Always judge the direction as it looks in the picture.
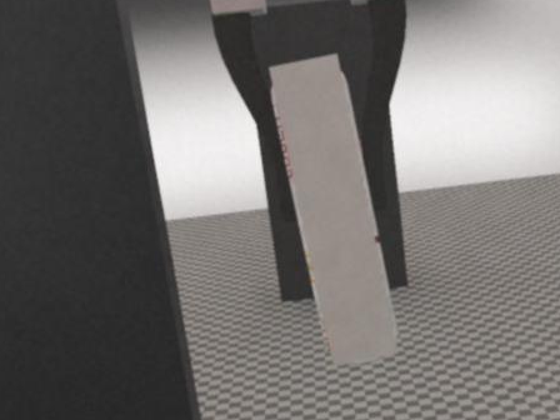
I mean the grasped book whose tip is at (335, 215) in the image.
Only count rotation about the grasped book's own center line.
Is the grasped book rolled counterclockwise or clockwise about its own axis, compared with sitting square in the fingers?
Counterclockwise
